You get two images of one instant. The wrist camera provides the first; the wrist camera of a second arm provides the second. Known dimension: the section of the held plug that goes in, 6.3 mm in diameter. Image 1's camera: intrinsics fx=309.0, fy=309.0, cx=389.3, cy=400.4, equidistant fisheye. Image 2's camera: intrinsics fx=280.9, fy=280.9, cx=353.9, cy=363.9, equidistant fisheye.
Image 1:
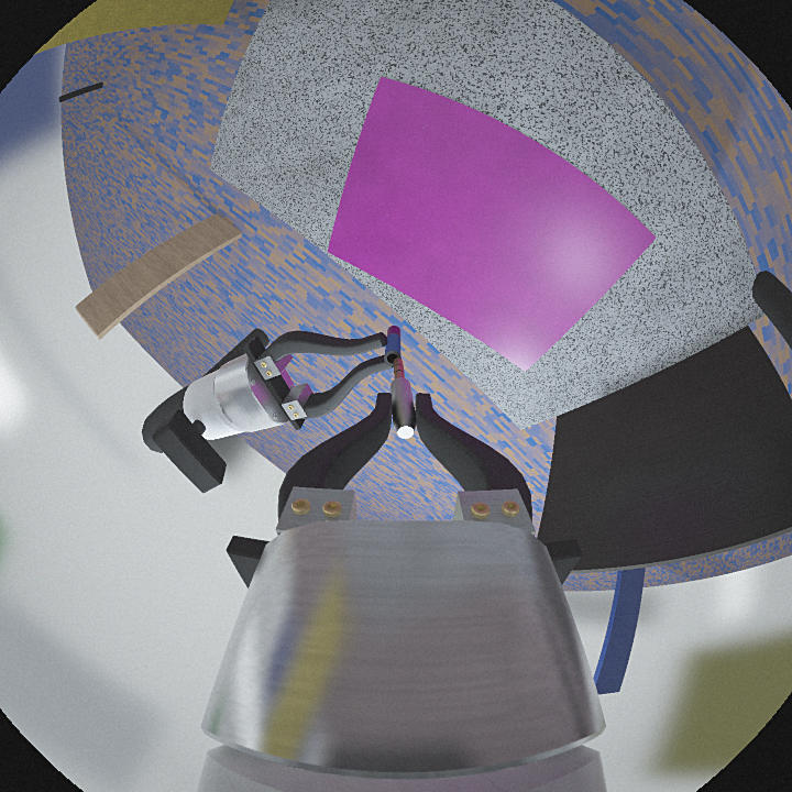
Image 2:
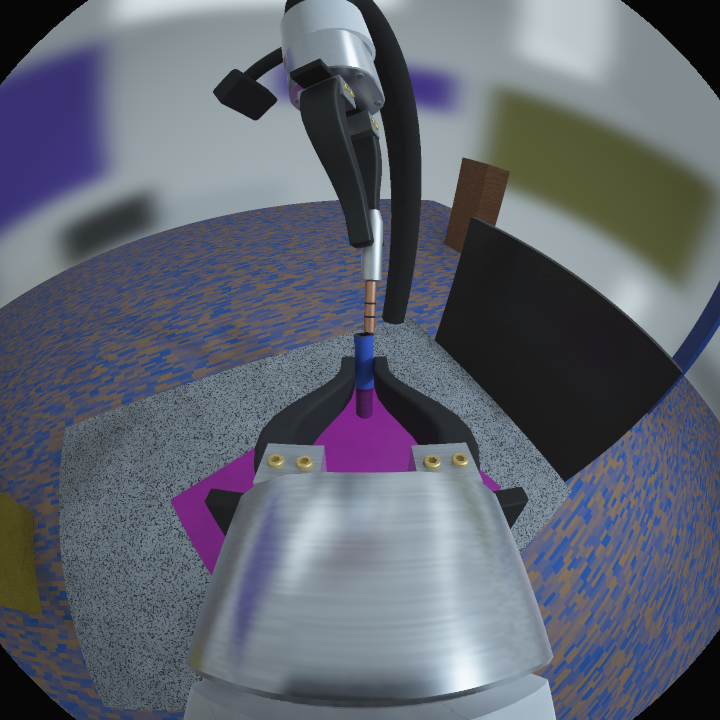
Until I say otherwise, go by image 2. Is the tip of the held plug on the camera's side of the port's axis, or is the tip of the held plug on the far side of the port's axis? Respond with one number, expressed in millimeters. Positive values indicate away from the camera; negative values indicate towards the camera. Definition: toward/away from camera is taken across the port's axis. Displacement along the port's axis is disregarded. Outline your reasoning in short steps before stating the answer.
Image 2: tip at [369, 333], port at [363, 334]
Image 1: tip at [397, 361], port at [392, 358]
Let g be the gap along the axis, d the offset away from image 2's camera, and s the offset to the right in image 2
s ≈ 3.1 mm
In image 2 it looks 0.8 mm out along the axis: 0.98 g + 0.21 d = 0.8
In image 1 it looks 3.6 mm across the axis (right is positive): 0.92 d + 0.39 s = 3.6
Solving: g = 0.3 mm, d = 2.6 mm
Answer: 2.6

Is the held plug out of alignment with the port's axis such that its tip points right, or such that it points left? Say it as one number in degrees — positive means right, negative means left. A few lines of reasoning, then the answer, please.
Tip at [369, 333]
50 mm back along its center line: [372, 244]
If it were straight, that would be at [367, 244]
The difference has a component of 4.4 px right
At about 1.83 px/mm, that's 4.4 / 1.83 = 2.4 mm
Its tail end leans asin(2.4 / 50) = 3° that way, so its tip points left
Answer: -3

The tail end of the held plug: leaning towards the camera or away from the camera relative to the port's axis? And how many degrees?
away, 3 degrees
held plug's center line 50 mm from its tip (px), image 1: [403, 407]
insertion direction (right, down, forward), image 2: [0.02, 0.95, 0.31]
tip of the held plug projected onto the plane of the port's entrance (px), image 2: [369, 333]
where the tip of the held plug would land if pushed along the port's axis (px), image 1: [397, 361]

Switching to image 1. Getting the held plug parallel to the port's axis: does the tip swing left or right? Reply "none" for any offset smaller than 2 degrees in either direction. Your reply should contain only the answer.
right

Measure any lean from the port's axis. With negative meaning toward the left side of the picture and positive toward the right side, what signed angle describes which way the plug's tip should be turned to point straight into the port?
+4°
